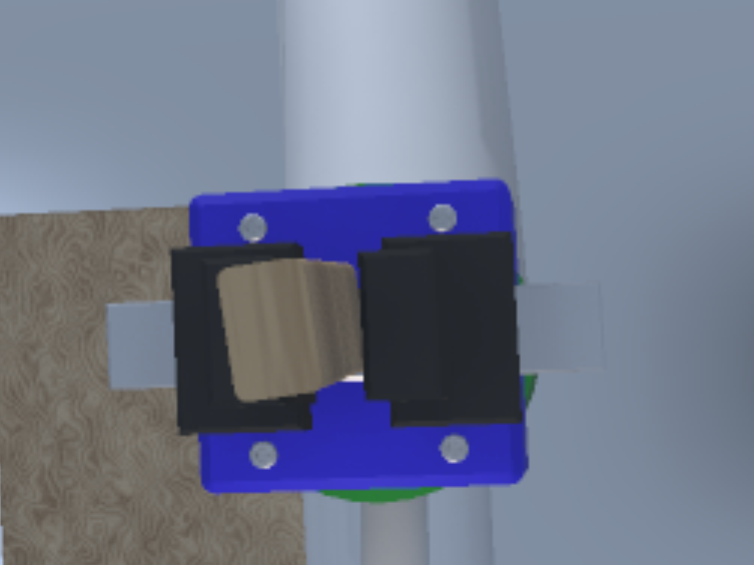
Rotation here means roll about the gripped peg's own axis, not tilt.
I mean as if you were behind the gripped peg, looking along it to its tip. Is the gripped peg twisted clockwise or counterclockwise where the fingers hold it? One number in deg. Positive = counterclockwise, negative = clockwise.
-6
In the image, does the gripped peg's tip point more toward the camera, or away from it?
toward
